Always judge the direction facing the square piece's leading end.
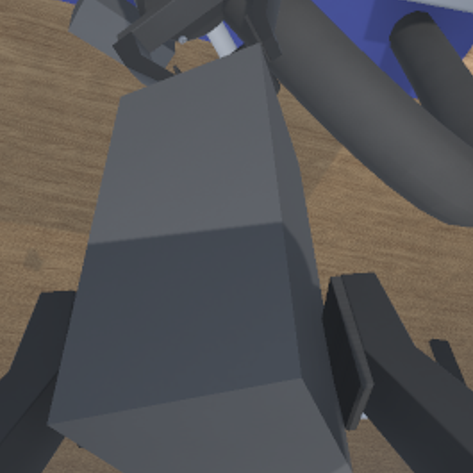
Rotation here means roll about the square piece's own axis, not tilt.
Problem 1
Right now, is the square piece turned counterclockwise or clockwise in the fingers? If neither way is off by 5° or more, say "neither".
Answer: clockwise
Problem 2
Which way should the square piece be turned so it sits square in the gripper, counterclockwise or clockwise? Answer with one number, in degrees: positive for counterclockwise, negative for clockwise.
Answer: 20.0
